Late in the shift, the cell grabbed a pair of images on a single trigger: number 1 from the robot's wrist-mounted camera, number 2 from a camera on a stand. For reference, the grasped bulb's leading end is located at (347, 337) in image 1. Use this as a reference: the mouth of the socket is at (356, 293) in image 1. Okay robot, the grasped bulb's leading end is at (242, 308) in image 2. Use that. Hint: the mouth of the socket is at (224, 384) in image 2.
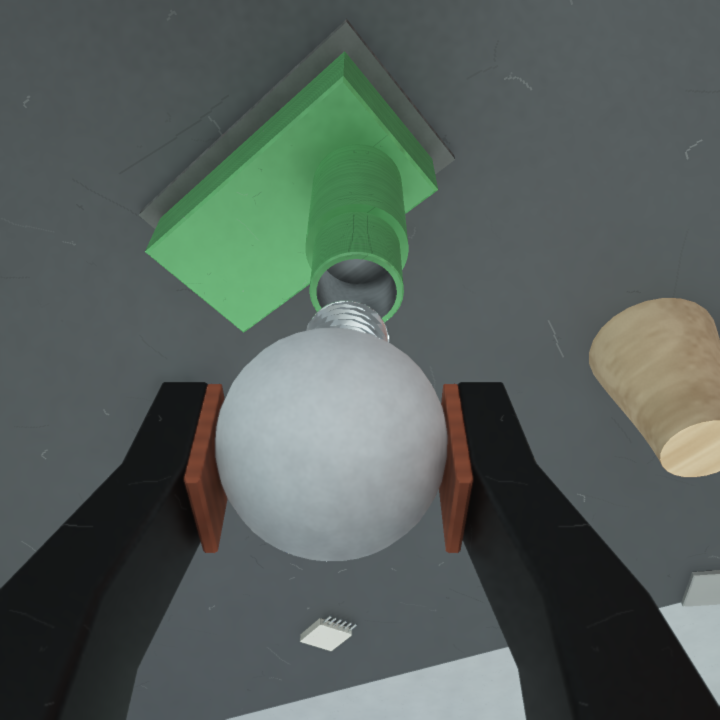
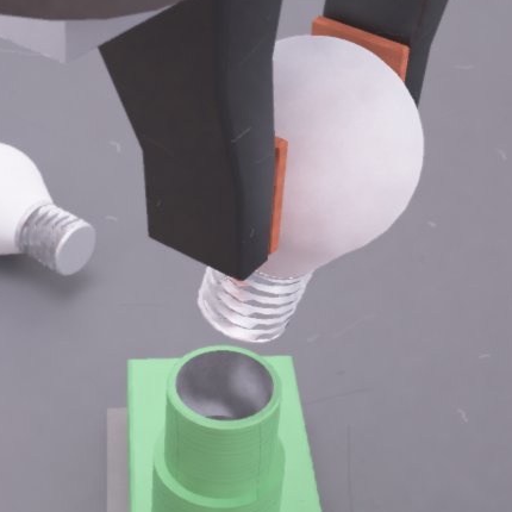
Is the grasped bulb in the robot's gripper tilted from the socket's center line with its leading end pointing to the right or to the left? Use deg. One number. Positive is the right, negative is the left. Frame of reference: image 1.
+2.8
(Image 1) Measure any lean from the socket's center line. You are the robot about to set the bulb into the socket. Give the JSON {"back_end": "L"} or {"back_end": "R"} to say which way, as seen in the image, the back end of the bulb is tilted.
{"back_end": "L"}
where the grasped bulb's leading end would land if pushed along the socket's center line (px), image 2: (237, 382)
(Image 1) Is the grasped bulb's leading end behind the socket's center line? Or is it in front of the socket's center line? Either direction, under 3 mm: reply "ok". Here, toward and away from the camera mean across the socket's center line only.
ok
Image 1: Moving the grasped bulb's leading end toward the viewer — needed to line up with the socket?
no
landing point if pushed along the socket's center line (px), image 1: (348, 287)
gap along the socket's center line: 17.5 mm
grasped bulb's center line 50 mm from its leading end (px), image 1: (324, 493)
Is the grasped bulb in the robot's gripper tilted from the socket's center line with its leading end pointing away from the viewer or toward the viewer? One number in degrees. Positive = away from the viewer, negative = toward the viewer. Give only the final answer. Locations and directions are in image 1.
+13.8
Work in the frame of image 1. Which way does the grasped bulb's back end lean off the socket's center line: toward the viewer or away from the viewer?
toward
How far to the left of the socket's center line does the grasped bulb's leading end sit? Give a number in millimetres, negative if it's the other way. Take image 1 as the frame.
+1.8
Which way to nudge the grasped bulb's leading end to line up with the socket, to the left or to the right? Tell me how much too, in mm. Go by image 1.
right, 1.8 mm
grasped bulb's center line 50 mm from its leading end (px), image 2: (336, 84)
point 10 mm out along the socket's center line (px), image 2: (227, 342)
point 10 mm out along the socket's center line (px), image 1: (356, 320)
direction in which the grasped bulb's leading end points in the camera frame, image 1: [0.04, -0.45, 0.89]
